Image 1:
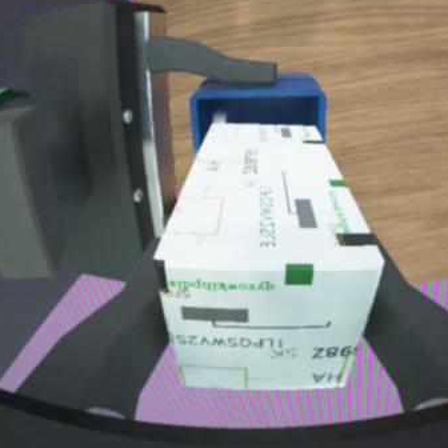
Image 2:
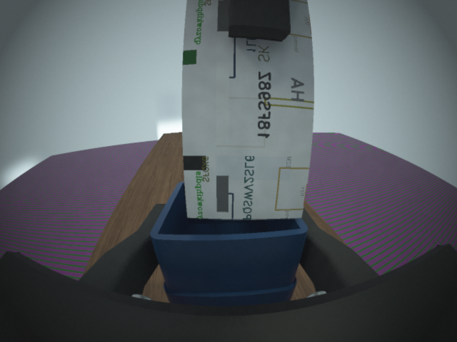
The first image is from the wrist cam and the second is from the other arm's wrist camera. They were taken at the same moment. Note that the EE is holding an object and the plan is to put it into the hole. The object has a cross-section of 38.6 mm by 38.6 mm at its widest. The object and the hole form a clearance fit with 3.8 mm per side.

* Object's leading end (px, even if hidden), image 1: (262, 171)
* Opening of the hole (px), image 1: (259, 155)
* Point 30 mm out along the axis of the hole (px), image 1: (257, 187)
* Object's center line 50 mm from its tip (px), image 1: (264, 245)
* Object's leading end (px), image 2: (242, 197)
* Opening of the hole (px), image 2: (227, 201)
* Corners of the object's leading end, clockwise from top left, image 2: (204, 182), (275, 183), (298, 218), (190, 218)
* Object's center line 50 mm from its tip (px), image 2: (245, 74)
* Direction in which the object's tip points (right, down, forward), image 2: [-0.01, 0.96, 0.28]
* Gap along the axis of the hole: 1.0 mm
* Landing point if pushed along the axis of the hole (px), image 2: (242, 199)
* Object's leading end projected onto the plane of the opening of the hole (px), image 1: (262, 170)
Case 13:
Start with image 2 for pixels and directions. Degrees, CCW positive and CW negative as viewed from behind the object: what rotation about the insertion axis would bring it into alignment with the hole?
3°
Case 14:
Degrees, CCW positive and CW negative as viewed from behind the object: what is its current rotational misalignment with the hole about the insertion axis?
-3°
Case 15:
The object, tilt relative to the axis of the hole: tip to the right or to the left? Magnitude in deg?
Left, 1°
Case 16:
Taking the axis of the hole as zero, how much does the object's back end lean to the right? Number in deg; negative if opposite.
1
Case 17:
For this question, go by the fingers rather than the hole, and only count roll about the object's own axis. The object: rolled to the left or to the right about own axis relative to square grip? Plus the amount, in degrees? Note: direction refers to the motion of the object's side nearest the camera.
Left, 3°
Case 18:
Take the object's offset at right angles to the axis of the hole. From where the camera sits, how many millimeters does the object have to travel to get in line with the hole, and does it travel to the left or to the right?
6.4 mm, to the left
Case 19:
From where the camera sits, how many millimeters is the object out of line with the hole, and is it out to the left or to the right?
6.4 mm, to the right
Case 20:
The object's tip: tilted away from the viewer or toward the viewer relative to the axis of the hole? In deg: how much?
Toward, 1°
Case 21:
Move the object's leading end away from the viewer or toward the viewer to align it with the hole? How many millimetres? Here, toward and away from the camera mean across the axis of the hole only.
Toward, 1.5 mm
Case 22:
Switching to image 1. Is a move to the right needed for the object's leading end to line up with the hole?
No
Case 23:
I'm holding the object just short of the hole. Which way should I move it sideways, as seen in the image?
Left.
